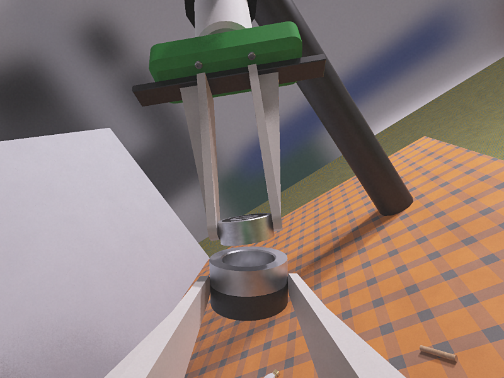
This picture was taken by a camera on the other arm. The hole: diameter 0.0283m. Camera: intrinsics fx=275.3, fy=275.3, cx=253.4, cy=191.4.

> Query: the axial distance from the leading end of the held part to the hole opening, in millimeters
11 mm

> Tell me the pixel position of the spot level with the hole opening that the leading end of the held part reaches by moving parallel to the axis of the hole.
(248, 261)

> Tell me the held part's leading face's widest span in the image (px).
54 px

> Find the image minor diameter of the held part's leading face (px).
10 px

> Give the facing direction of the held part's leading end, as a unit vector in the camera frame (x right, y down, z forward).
[0.15, 0.99, 0.01]

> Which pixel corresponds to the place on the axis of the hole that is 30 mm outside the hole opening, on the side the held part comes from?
(247, 201)

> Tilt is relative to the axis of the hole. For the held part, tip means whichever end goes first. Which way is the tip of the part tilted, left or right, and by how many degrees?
Right, 7.5 degrees

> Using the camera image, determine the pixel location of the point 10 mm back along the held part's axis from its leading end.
(244, 219)

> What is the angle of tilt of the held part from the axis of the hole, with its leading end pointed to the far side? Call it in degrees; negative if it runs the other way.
-3.7

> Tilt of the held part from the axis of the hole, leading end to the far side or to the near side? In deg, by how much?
Near side, 3.7°

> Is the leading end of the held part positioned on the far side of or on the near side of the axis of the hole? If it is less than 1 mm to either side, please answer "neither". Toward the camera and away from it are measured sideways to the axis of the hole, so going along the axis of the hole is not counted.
Near side

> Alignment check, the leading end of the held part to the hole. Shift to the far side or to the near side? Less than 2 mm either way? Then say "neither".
Far side

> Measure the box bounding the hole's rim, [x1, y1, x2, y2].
[221, 249, 274, 266]

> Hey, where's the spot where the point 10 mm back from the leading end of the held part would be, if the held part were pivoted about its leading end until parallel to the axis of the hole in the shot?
(247, 219)

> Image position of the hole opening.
(248, 257)

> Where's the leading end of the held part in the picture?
(247, 239)
